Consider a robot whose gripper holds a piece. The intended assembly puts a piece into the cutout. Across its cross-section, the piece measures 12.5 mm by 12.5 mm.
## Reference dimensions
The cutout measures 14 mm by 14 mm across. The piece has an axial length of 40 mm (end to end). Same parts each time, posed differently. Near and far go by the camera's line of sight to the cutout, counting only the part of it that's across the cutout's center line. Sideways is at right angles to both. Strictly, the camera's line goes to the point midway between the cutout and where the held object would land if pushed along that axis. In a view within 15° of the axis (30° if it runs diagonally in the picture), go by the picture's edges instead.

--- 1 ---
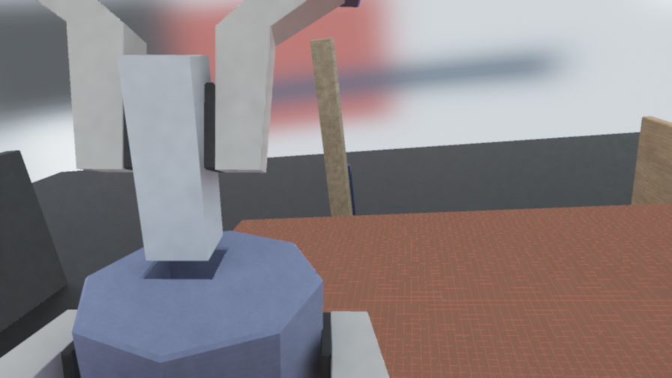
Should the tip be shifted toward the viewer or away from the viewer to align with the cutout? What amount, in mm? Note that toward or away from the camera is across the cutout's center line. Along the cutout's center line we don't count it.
Toward, 0.1 mm
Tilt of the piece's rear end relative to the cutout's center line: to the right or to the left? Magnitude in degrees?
Left, 0.4 degrees
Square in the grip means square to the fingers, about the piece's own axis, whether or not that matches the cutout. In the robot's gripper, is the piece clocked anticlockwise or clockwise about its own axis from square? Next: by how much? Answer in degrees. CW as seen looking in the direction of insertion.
Clockwise, 2.4 degrees
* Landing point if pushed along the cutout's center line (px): (188, 261)
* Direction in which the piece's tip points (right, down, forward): [-0.01, 0.95, 0.31]

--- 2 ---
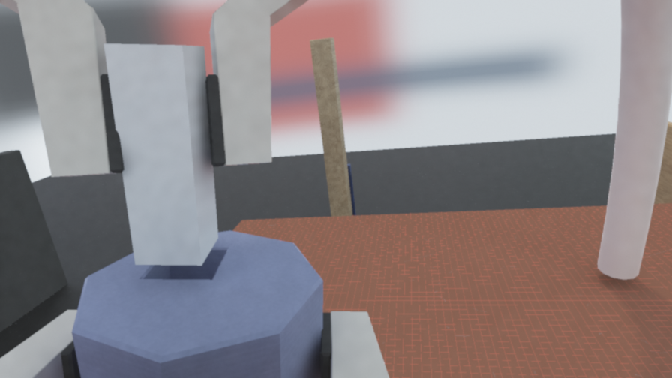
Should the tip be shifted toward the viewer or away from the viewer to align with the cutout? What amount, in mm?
Away, 4.7 mm
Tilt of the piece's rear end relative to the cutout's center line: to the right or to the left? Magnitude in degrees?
0.0 degrees
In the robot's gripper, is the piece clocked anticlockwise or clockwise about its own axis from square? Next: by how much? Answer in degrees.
Clockwise, 19.2 degrees
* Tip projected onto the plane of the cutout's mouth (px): (182, 273)
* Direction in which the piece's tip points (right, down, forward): [-0.02, 0.95, 0.31]

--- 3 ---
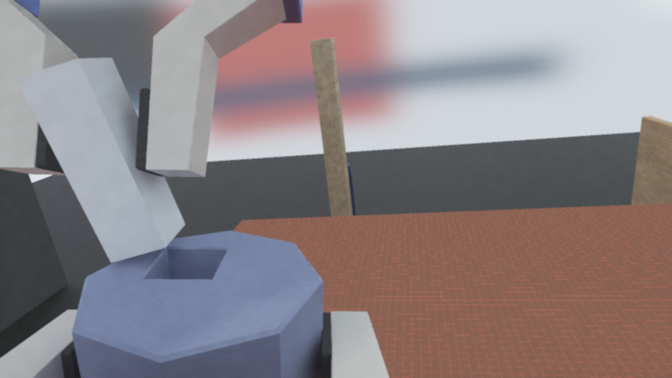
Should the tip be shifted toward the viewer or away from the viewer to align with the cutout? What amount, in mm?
Toward, 7.4 mm
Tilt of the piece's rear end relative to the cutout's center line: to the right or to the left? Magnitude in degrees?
Left, 16.1 degrees
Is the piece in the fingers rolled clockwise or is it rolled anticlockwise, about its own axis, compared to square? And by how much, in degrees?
0.0 degrees
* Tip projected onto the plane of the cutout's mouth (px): (151, 253)
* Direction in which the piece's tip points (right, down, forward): [0.28, 0.91, 0.30]

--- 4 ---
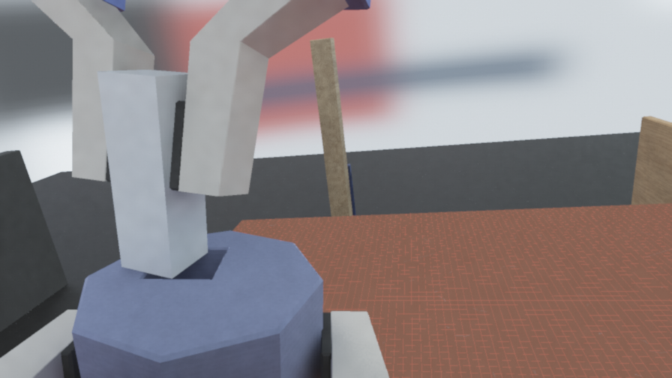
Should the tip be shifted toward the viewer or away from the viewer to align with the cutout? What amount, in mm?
Toward, 2.1 mm
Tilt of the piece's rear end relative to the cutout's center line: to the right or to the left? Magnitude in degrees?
Right, 1.4 degrees
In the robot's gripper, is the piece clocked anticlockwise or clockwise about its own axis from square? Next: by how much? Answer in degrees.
0.0 degrees
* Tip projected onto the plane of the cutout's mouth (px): (166, 260)
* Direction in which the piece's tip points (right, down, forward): [-0.05, 0.95, 0.32]

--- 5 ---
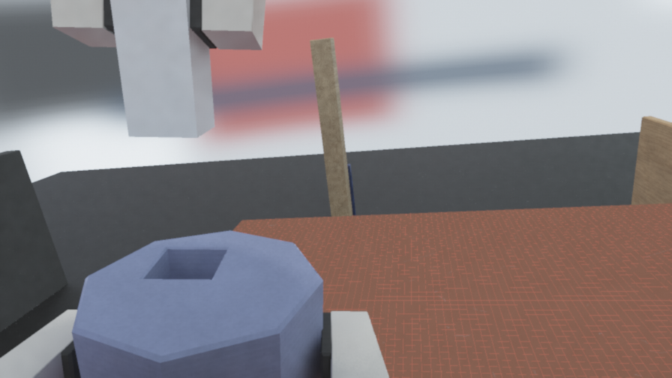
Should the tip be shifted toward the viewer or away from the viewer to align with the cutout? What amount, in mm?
0.0 mm
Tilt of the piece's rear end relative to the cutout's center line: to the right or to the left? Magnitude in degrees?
0.0 degrees
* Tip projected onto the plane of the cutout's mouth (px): (187, 261)
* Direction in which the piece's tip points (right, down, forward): [-0.02, 0.95, 0.31]

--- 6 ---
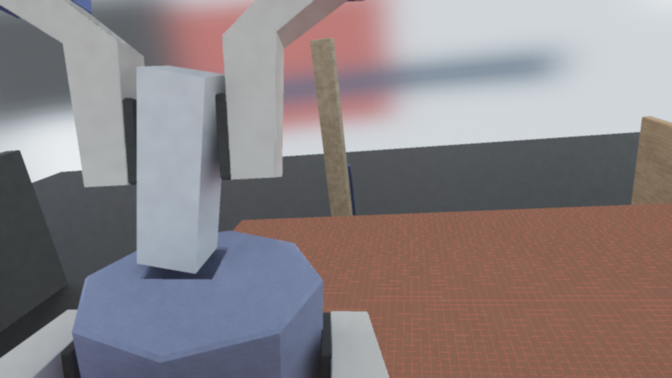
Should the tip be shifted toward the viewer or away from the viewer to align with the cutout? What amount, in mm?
Toward, 1.9 mm
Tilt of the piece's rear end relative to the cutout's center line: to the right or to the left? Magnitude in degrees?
Right, 6.7 degrees
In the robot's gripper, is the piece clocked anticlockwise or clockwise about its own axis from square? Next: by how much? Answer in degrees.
Clockwise, 5.8 degrees
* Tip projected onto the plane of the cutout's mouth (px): (179, 259)
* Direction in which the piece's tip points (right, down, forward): [-0.14, 0.94, 0.30]

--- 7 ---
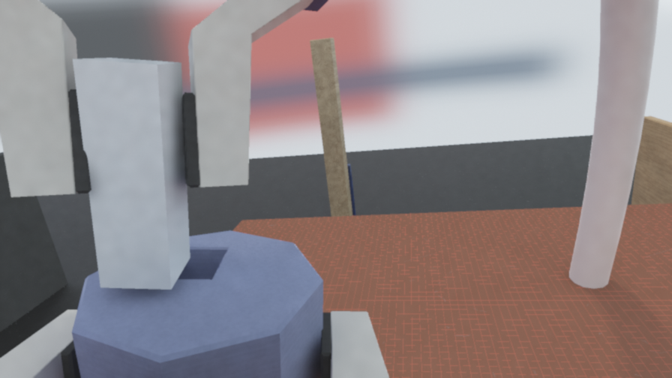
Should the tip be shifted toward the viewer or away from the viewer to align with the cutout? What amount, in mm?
Away, 6.7 mm
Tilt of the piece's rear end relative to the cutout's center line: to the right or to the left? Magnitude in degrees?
Right, 2.4 degrees
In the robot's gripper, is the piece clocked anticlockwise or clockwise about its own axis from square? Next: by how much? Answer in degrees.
Clockwise, 18.9 degrees
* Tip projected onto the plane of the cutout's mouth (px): (150, 283)
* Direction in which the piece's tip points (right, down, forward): [-0.07, 0.95, 0.31]

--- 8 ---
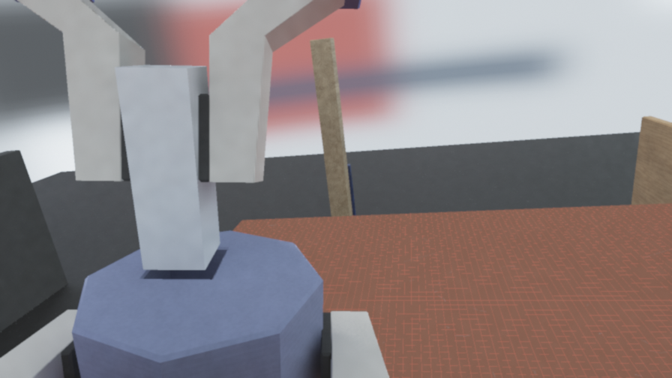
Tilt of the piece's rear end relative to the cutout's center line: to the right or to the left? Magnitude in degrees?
Left, 0.2 degrees
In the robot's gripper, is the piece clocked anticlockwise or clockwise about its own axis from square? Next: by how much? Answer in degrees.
0.0 degrees
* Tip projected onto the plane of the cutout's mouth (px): (184, 261)
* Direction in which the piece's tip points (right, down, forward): [-0.02, 0.95, 0.31]
